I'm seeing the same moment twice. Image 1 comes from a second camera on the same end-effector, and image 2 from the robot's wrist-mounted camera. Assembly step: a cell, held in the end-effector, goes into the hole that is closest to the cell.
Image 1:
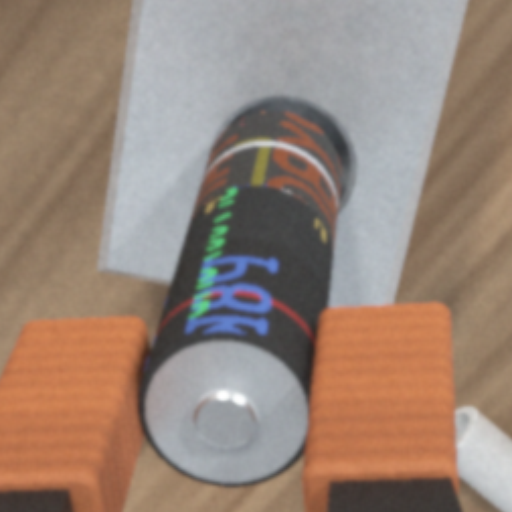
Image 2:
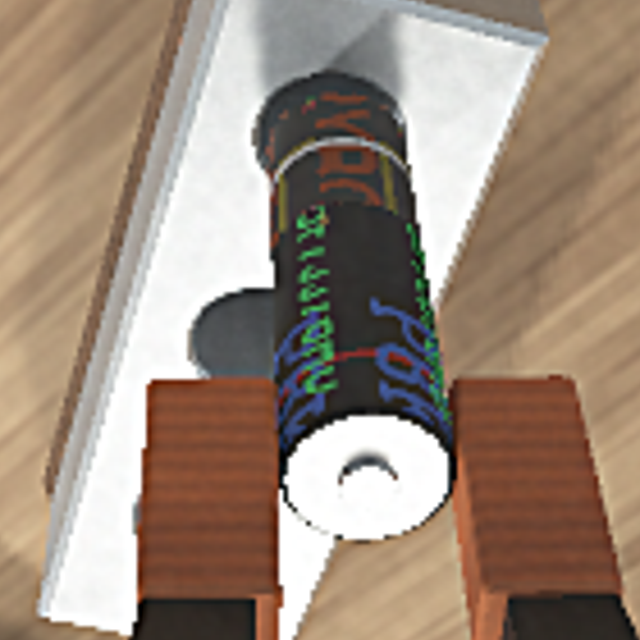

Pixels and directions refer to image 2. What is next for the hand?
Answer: Shift the cell 1 mm left. Then slide it straight in.
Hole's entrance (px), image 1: [282, 168]
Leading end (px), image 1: [274, 174]
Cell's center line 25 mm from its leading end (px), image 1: [253, 276]
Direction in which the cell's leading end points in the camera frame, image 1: [0.09, -0.52, 0.85]
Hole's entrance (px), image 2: [329, 137]
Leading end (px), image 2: [337, 152]
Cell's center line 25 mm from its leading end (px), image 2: [350, 294]
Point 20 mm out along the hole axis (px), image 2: [338, 247]
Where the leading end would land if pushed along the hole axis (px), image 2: [336, 140]
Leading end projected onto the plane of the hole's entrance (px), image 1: [275, 166]
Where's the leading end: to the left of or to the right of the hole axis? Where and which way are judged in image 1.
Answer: Left
